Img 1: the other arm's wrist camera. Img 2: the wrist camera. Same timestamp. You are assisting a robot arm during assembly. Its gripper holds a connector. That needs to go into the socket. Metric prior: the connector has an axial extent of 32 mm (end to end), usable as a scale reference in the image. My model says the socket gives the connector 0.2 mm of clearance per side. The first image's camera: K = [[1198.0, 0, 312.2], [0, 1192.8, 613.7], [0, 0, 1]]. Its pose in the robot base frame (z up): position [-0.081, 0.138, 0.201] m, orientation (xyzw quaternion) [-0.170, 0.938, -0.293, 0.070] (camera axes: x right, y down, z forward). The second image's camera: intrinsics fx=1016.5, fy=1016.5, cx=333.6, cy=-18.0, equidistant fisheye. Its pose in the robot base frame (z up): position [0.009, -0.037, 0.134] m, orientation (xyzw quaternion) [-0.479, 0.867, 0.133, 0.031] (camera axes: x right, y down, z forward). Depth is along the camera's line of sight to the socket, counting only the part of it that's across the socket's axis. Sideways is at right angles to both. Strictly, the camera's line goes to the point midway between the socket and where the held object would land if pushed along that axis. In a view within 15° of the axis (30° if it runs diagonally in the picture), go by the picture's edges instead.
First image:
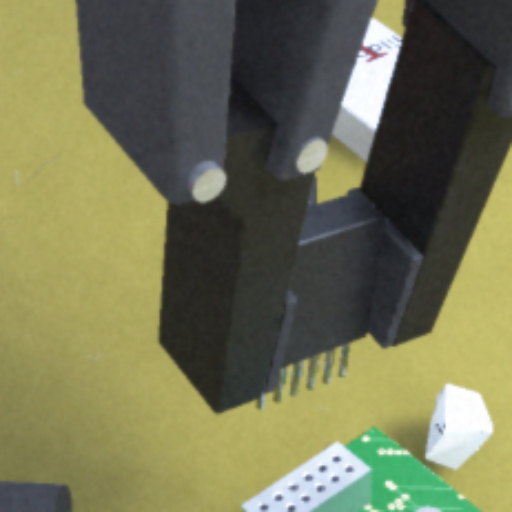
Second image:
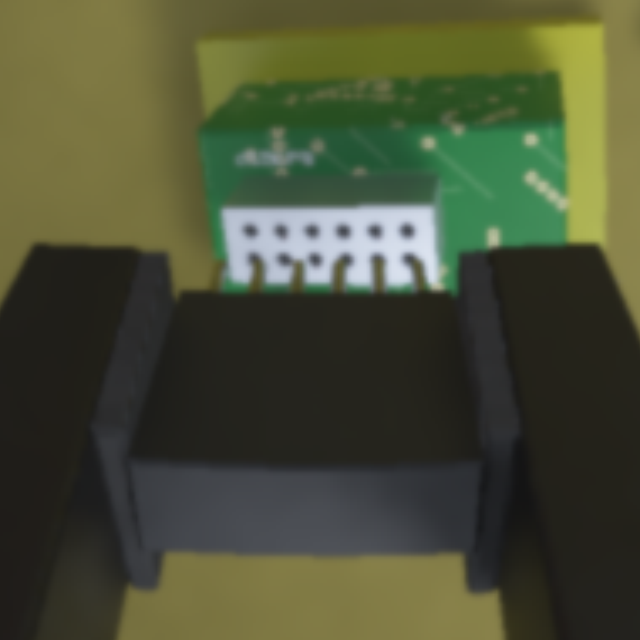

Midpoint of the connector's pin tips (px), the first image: (295, 385)
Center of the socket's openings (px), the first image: (306, 487)
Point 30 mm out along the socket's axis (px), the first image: (300, 365)
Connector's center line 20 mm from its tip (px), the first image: (307, 285)
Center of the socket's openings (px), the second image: (328, 246)
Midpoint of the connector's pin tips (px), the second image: (319, 283)
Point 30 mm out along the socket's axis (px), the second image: (262, 400)
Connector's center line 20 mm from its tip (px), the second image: (311, 411)
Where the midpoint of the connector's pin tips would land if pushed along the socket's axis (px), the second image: (354, 198)
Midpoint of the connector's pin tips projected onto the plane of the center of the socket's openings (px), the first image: (300, 460)
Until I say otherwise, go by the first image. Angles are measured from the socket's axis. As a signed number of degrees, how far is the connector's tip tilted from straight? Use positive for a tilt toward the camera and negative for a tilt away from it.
+6°
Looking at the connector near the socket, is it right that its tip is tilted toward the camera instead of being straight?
Yes
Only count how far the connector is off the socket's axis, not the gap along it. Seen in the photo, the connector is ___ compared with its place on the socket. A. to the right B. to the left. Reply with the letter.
B
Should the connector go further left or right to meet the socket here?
right
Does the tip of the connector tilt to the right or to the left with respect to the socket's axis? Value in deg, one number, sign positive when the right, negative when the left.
-8
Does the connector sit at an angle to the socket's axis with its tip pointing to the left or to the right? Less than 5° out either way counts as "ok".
Left
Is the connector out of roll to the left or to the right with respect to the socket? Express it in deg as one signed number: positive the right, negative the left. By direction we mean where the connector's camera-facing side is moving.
-4
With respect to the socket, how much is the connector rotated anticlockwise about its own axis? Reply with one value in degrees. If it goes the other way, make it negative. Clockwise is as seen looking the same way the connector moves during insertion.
-4
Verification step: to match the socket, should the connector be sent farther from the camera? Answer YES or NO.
NO
